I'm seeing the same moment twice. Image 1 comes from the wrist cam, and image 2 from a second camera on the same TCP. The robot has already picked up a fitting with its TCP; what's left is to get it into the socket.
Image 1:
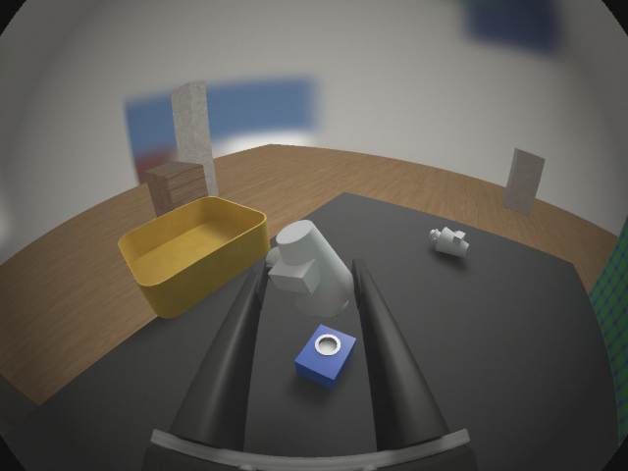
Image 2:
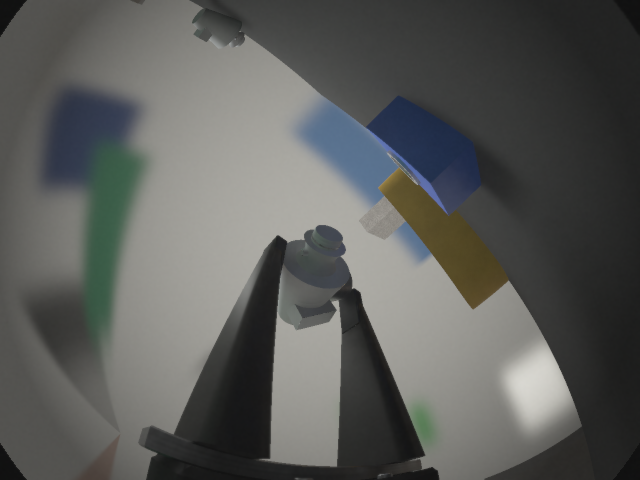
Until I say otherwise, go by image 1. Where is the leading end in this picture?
(334, 308)
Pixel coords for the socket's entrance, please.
(327, 344)
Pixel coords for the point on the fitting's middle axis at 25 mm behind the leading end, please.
(321, 283)
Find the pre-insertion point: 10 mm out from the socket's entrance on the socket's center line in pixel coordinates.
(328, 338)
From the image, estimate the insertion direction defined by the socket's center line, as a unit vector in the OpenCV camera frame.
[0.01, 0.85, 0.52]
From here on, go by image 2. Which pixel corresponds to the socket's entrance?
(402, 168)
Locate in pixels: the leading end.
(329, 232)
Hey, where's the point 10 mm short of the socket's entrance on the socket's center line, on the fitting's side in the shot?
(387, 182)
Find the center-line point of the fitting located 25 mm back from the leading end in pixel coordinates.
(313, 269)
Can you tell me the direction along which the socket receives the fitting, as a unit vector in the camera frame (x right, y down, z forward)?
[0.66, -0.64, -0.38]
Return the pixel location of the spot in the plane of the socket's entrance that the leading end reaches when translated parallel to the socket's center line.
(399, 165)
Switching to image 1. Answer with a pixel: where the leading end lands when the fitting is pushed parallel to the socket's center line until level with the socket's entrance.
(330, 345)
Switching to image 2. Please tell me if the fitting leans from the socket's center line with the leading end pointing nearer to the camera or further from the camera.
nearer
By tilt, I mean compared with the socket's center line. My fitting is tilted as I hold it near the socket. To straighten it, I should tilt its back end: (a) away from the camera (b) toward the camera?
b
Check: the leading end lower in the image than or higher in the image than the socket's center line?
higher
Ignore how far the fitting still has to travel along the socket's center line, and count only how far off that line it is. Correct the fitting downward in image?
Yes
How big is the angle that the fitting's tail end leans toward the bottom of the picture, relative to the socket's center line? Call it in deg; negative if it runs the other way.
19
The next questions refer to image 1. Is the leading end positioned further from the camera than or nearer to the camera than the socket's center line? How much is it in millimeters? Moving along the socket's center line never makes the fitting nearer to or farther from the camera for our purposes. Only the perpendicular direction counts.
0.3 mm nearer
